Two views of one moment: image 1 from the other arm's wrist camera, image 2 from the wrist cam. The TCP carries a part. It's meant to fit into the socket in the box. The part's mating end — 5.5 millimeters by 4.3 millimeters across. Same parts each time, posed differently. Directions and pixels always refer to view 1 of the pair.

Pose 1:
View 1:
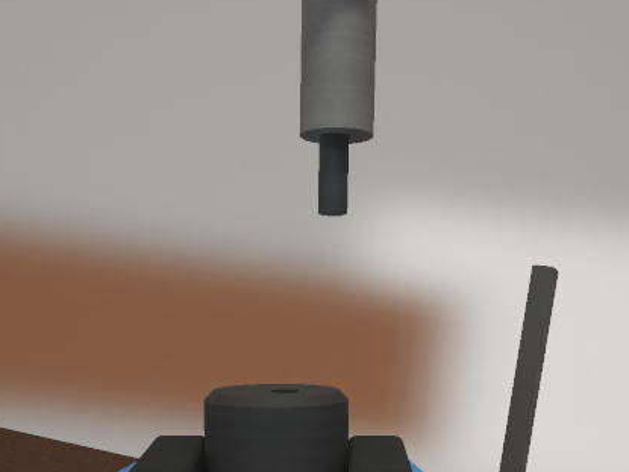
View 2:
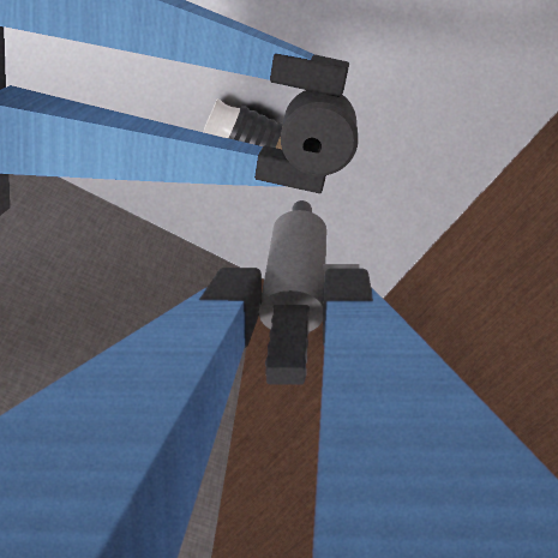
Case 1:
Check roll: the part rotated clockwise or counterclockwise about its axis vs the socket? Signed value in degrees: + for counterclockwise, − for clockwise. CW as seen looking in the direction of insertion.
11

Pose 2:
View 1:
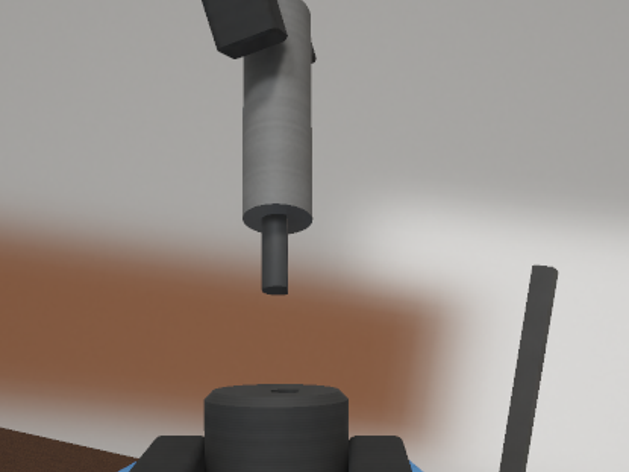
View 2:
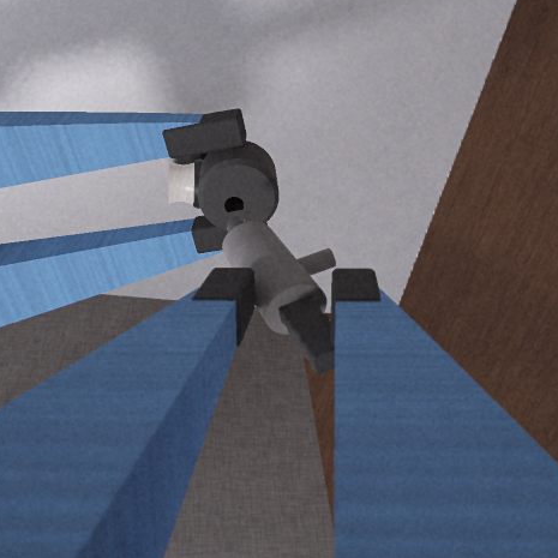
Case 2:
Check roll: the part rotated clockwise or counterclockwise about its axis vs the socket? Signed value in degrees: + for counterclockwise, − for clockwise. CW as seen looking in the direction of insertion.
0

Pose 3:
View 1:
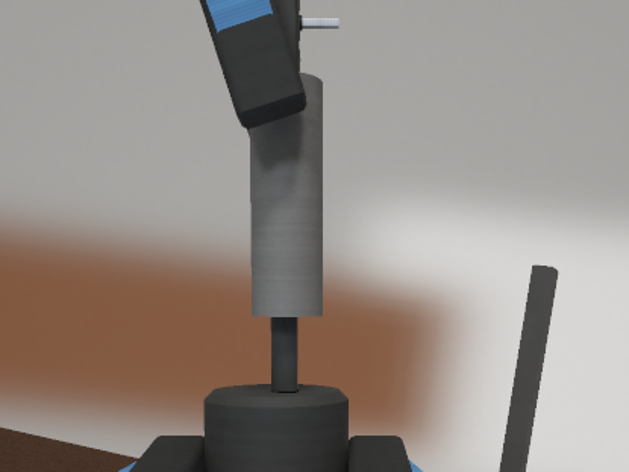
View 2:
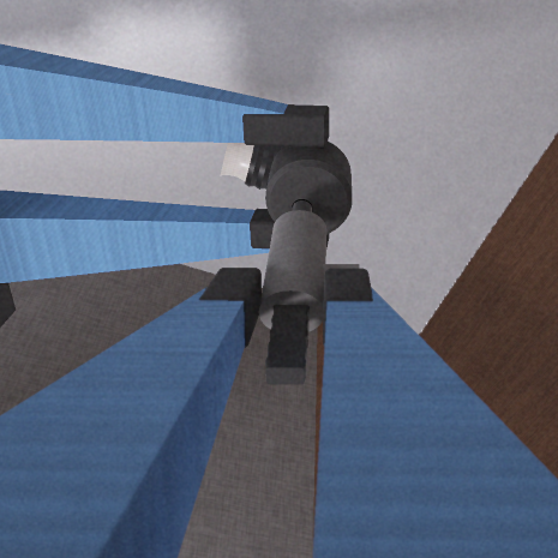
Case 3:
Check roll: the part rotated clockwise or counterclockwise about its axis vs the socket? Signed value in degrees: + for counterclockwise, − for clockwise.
0
